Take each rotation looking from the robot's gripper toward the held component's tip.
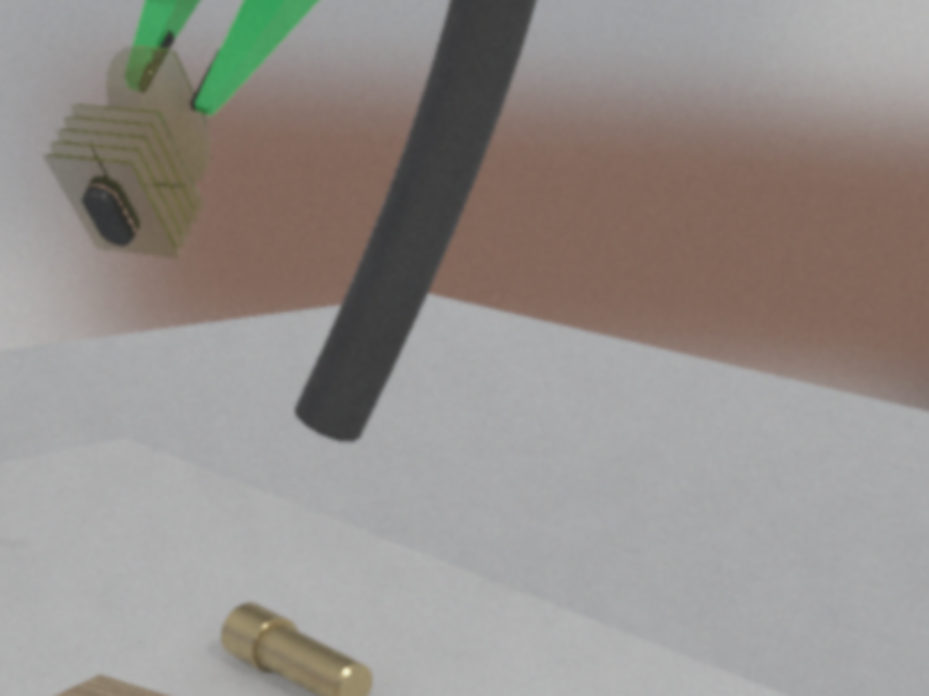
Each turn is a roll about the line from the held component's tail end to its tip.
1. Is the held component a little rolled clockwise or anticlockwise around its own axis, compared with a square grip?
Clockwise
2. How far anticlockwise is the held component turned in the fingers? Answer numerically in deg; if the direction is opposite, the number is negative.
-17
